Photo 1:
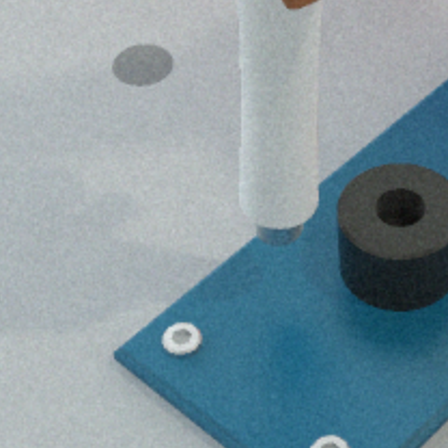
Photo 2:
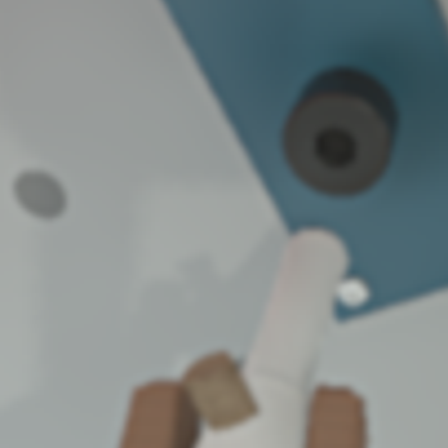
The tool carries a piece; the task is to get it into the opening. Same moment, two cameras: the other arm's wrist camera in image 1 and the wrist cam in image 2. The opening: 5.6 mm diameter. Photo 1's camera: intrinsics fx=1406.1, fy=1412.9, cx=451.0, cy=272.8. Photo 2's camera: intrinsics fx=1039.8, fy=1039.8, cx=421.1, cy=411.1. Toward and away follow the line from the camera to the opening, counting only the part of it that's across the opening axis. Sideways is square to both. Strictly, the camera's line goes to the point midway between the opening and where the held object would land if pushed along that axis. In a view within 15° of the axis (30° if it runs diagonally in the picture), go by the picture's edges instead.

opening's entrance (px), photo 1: (400, 207)
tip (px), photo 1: (278, 228)
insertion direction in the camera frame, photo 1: [-0.03, 0.62, 0.78]
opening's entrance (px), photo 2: (335, 148)
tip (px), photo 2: (320, 242)
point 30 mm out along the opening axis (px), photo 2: (290, 267)
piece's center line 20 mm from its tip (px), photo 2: (298, 315)
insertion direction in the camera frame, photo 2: [0.09, -0.61, 0.78]
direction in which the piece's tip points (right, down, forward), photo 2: [0.06, -0.57, 0.82]
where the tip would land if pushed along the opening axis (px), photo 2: (321, 241)
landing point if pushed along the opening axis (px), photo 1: (278, 231)
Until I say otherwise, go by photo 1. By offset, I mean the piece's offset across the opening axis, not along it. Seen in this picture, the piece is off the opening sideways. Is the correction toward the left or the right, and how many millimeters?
Toward the right, 13.4 mm
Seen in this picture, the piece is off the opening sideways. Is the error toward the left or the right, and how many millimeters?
Toward the left, 13.4 mm
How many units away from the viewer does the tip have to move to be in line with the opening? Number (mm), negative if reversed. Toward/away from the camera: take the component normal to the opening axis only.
+2.6
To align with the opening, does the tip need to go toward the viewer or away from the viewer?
away
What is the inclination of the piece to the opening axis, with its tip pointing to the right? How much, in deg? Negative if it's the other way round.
-4
